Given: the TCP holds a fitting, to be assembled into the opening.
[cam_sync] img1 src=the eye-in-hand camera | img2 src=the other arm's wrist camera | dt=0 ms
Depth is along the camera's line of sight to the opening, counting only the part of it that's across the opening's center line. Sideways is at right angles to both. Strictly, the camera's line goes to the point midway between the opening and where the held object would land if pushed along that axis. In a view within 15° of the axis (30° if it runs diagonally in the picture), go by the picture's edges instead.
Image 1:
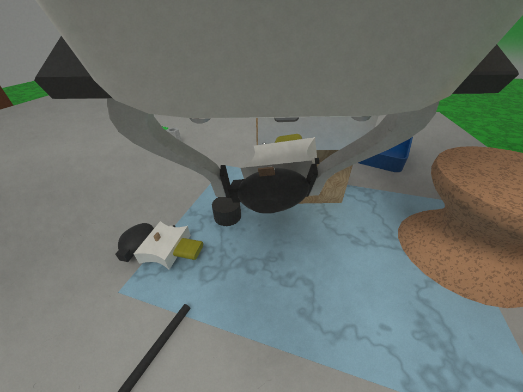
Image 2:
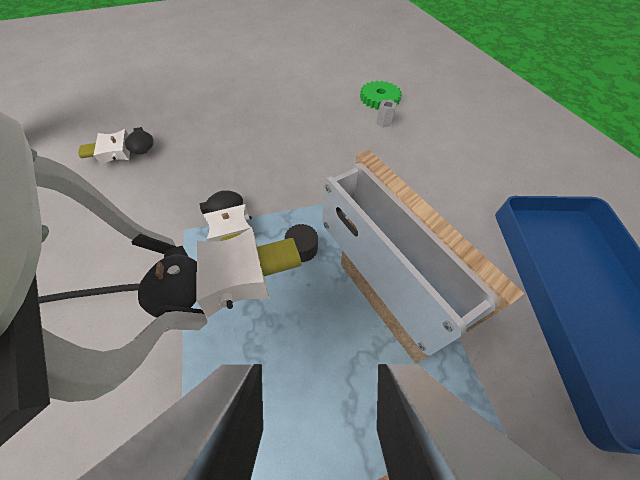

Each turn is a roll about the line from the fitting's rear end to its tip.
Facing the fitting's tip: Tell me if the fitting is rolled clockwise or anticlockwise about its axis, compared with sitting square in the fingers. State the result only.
clockwise
